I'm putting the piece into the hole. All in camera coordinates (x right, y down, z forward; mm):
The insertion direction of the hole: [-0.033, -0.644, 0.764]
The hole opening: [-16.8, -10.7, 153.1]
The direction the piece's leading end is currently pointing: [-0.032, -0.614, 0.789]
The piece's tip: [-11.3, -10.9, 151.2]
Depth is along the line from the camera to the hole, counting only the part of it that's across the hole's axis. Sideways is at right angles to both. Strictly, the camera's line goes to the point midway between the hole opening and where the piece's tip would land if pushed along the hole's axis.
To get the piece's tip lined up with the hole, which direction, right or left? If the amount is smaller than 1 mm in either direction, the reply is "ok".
Left
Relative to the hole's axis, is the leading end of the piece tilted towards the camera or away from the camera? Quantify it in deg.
2.2 degrees away
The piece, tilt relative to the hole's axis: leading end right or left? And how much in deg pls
0.3 degrees right
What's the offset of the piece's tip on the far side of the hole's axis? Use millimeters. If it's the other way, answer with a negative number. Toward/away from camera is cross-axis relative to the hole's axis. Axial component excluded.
-2.0
